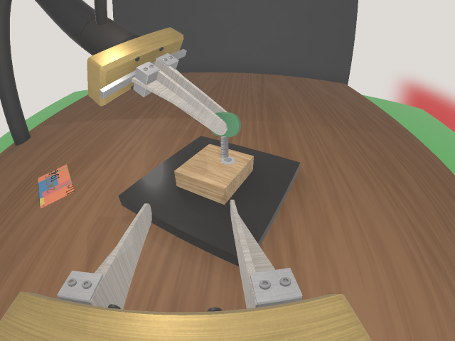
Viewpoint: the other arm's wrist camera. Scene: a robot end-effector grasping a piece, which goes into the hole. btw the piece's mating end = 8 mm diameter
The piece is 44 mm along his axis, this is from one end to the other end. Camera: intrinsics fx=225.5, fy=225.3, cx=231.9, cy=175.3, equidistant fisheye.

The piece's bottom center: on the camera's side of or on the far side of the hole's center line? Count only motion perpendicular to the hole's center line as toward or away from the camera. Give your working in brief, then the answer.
Bottom at (224,156), hole at (227,159)
Gap along the axis ≈ 7.9 mm
Pushed straight in, it lands at (224,163)
Its miss has a component of 3.8 px towards the camera
Scale that way ≈ 0.52 px/mm
Offset = 3.8 / 0.52 = 7.3 mm
Answer: Camera's side
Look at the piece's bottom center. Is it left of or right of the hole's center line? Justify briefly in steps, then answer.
Bottom at (224,156), hole at (227,159)
Gap along the axis ≈ 7.9 mm
Pushed straight in, it lands at (224,163)
Its miss has a component of 3.1 px left
Scale that way ≈ 0.98 px/mm
Offset = 3.1 / 0.98 = 3.2 mm
Answer: Left
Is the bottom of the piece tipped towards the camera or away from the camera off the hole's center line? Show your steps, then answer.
If it were straight, the piece would be seen about 59° from end-on
It's seen about 72° from end-on
Its back end leans 72 - 59 = 13° away from the camera, so its bottom points towards the camera
Answer: Towards
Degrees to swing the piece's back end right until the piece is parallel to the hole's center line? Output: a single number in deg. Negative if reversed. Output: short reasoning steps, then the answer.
Bottom at (224,156)
30 mm back along its center line: (224,127)
If it were straight, that would be at (224,129)
The difference has a component of 0.3 px left
At about 1.06 px/mm, that's 0.3 / 1.06 = 0.3 mm
Its back end leans asin(0.3 / 30) = 1° that way, so its bottom points right
Answer: 1
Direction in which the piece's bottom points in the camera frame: [0.00, 0.92, 0.39]
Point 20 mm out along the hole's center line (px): (227,142)
